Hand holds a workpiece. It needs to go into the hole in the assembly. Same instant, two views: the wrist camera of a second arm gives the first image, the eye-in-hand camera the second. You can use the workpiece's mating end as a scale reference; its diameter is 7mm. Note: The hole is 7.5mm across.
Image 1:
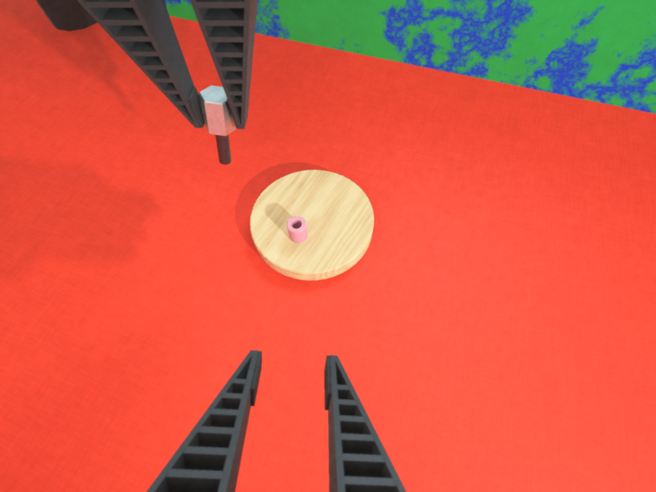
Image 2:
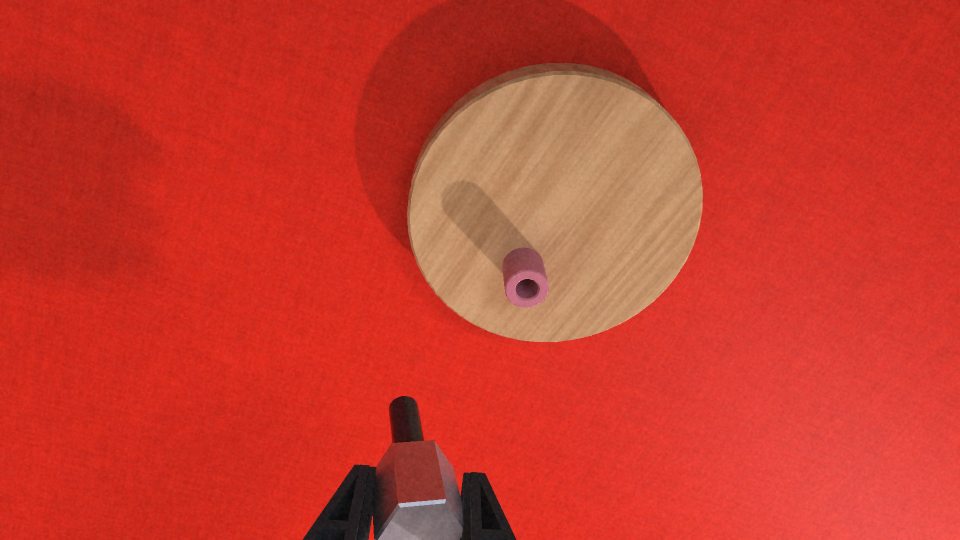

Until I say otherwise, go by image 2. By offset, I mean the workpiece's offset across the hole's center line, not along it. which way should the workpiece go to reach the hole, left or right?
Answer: right
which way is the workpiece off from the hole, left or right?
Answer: left
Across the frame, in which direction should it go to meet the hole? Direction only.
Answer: right
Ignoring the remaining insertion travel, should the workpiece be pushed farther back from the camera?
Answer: Yes.
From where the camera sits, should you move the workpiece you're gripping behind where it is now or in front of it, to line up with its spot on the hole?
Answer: Behind
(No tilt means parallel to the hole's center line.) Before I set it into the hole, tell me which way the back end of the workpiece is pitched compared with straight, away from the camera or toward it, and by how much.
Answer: Toward the camera by 7°
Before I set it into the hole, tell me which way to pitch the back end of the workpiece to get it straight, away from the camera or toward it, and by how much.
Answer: Away from the camera by 7°
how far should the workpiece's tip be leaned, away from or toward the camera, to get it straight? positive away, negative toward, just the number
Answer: -7°
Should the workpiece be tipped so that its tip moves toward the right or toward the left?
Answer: Its tip should move toward the right.
